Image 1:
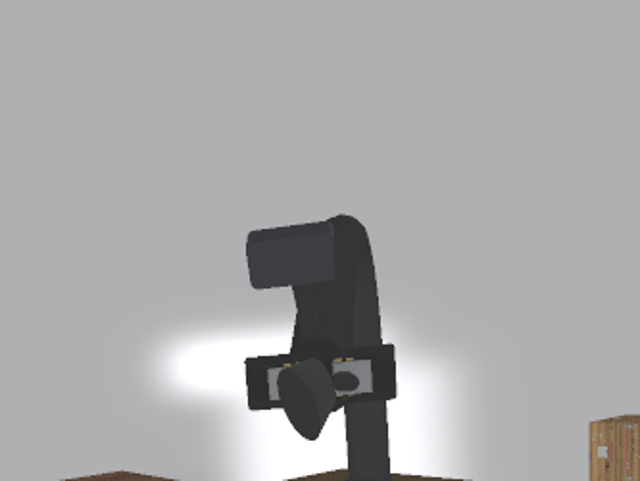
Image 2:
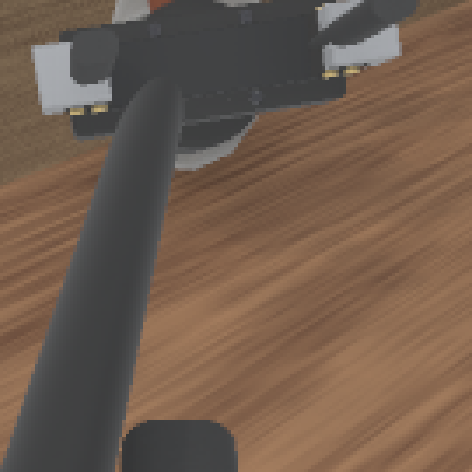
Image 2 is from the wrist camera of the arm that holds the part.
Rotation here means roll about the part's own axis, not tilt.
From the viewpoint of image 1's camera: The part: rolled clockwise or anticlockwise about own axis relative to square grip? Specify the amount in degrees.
anticlockwise, 20°
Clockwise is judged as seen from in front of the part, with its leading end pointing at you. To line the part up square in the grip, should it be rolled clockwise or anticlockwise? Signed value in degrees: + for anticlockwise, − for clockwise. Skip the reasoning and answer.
-20
